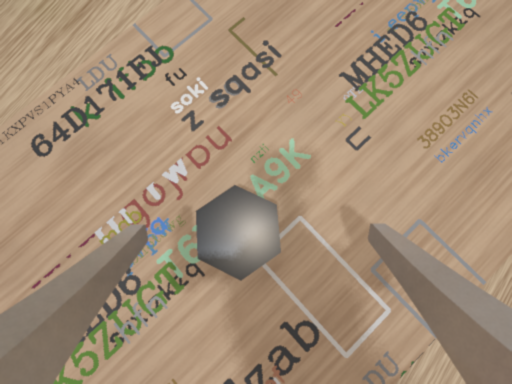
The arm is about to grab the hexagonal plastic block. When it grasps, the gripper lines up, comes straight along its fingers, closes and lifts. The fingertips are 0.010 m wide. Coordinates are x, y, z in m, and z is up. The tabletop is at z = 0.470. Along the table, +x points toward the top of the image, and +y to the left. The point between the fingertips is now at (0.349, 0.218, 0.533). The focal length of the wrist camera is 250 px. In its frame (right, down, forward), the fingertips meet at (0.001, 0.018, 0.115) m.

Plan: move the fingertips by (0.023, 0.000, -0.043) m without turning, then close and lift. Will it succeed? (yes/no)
no

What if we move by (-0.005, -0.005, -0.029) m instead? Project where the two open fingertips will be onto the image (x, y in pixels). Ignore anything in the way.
(176, 240) and (355, 239)

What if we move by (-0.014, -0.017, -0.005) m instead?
(186, 262) and (403, 261)

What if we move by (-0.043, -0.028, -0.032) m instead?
(217, 309) and (400, 309)

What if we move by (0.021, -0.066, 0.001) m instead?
(289, 187) and (508, 186)

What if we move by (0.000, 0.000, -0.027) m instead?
(167, 232) and (347, 231)

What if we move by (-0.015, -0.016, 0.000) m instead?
(179, 266) and (406, 265)

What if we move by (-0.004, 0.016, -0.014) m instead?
(127, 239) and (325, 238)
